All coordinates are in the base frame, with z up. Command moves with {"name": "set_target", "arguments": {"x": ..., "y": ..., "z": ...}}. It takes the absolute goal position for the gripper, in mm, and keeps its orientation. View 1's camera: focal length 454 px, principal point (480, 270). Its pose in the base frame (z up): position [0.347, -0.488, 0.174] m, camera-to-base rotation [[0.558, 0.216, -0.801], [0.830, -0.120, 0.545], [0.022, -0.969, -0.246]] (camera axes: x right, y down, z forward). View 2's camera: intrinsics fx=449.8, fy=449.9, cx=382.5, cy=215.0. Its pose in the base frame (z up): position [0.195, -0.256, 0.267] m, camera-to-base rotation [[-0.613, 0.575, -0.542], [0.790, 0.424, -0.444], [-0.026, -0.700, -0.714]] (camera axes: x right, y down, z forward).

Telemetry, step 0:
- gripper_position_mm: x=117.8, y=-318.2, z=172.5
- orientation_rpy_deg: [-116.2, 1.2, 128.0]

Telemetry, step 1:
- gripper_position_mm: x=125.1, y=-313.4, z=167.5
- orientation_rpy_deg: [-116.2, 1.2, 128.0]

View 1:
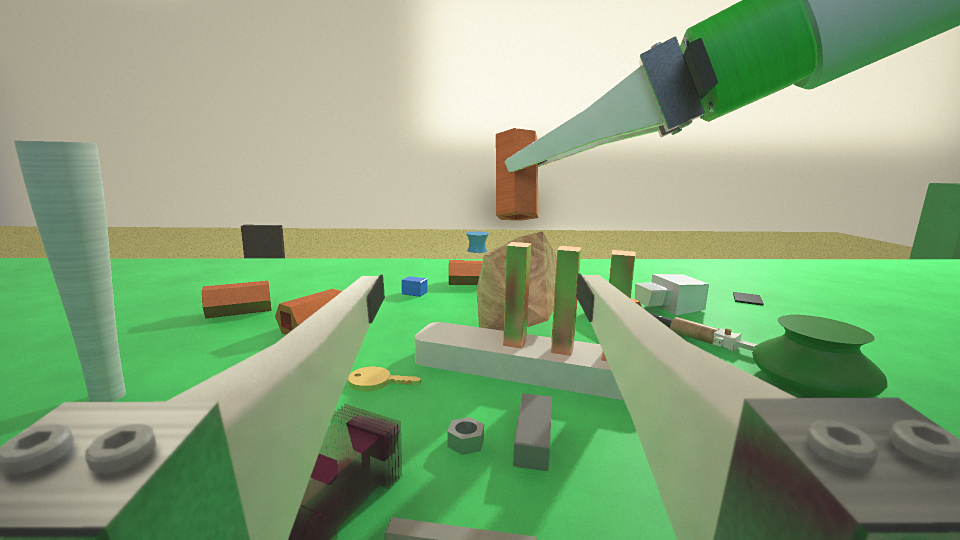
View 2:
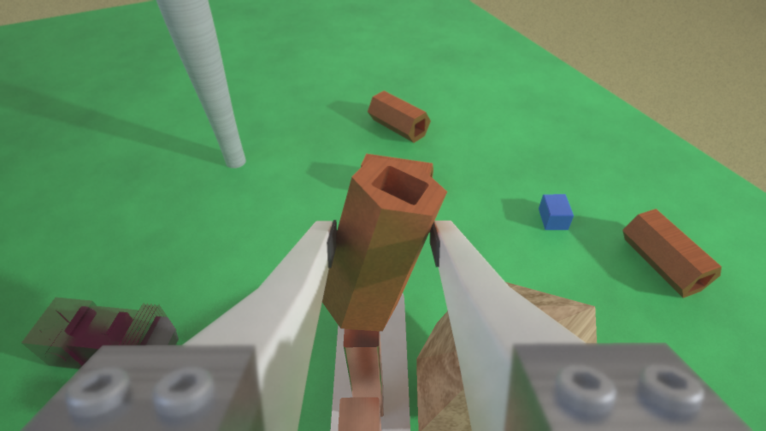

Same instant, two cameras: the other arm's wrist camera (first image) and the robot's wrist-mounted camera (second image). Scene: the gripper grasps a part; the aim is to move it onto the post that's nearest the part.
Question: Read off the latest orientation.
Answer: [-116.2, 1.2, 128.0]
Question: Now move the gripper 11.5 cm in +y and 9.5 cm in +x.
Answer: {"name": "set_target", "arguments": {"x": 220.1, "y": -198.4, "z": 167.5}}
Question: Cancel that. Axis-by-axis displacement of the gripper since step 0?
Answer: x=7.3, y=4.8, z=-5.0
